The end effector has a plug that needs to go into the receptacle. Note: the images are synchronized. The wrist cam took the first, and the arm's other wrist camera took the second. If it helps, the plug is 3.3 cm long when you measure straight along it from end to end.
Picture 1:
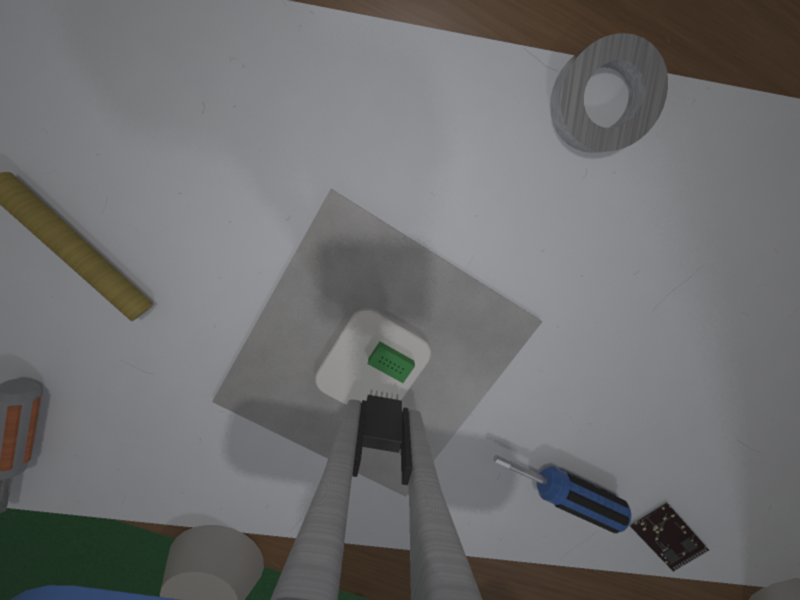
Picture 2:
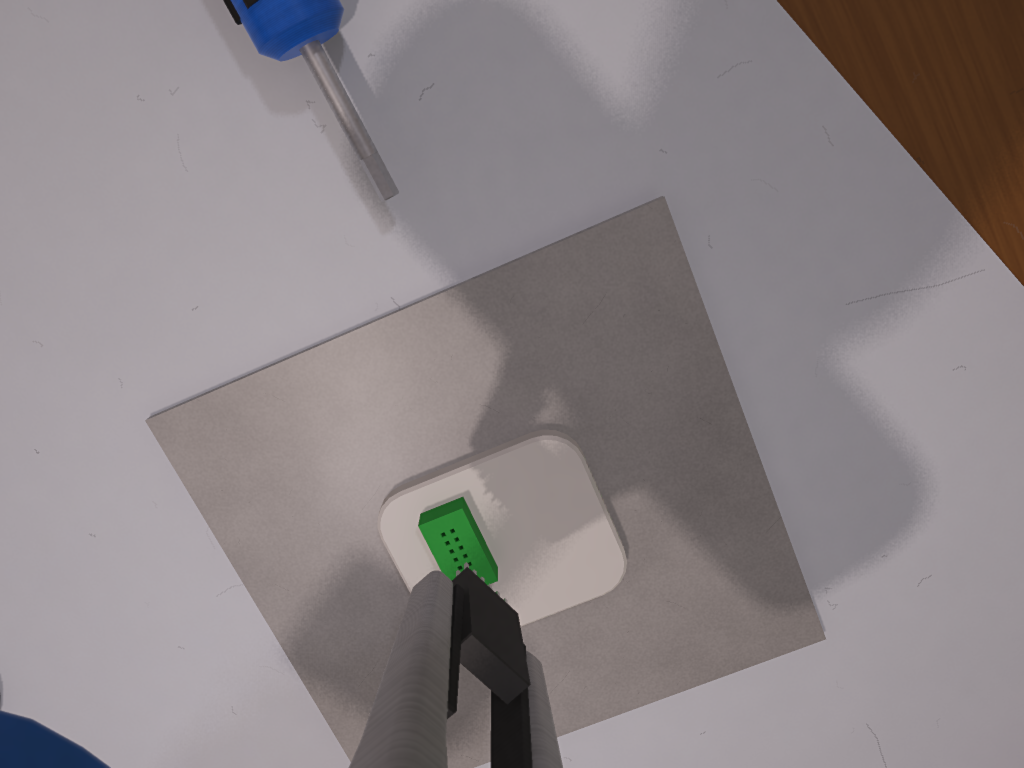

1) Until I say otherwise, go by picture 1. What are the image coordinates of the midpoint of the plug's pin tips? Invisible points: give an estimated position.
[384, 394]
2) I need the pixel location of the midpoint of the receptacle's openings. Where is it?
[391, 365]
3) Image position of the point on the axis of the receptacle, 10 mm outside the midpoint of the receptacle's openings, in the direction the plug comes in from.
[391, 374]
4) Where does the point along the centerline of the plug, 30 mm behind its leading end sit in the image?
[381, 438]
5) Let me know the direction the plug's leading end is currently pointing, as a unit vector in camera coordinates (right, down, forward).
[0.00, -0.38, 0.92]
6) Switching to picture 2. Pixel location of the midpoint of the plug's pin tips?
[481, 585]
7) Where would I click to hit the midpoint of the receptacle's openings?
[458, 553]
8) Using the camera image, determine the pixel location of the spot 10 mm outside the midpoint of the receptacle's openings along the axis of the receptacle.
[456, 574]
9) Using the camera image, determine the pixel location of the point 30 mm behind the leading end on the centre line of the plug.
[489, 660]
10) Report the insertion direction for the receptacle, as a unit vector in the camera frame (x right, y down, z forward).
[-0.02, -0.30, 0.95]
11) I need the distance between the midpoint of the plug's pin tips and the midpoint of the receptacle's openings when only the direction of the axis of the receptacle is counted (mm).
19 mm
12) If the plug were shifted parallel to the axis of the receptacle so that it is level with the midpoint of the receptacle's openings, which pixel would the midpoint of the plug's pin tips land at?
[482, 544]
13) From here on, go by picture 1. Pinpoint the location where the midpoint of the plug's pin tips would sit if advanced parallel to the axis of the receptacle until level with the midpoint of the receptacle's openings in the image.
[384, 374]
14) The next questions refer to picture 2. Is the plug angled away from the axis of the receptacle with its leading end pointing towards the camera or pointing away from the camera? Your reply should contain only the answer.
Away
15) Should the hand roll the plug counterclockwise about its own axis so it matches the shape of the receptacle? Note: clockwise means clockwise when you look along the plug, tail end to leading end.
No
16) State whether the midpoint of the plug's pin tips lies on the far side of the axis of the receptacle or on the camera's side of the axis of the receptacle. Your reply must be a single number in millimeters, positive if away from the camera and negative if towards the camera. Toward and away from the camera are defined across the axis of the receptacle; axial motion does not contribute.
-3
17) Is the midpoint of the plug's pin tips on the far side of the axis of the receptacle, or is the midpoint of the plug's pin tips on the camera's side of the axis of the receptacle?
Camera's side
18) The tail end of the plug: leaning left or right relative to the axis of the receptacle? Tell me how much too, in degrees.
Right, 3 deg
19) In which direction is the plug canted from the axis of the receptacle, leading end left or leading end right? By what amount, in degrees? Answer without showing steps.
Left, 3 deg
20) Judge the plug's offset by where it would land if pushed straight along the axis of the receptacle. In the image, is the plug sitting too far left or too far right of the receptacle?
Right
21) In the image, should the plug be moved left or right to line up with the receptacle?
Left
